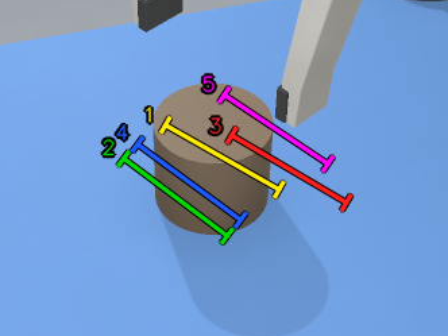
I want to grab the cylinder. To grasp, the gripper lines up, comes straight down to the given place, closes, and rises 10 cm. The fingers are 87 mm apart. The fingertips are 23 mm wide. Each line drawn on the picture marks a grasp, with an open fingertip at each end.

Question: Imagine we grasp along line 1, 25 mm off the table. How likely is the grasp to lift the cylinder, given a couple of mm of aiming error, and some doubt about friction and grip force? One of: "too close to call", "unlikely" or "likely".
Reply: likely
